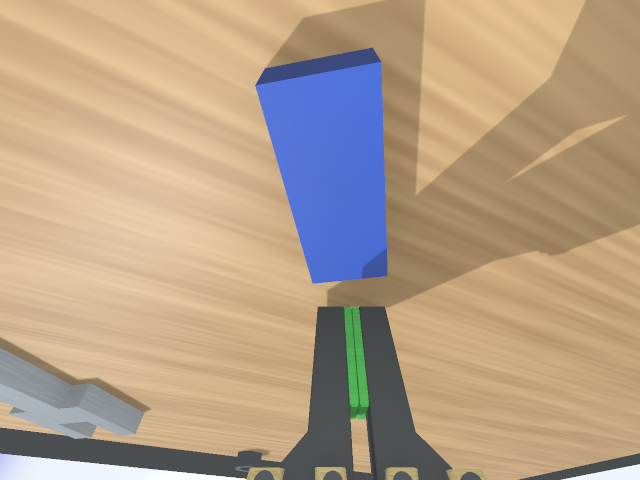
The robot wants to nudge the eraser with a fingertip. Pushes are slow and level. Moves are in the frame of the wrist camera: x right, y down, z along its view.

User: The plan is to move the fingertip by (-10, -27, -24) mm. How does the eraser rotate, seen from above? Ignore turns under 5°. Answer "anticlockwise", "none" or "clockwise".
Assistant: clockwise
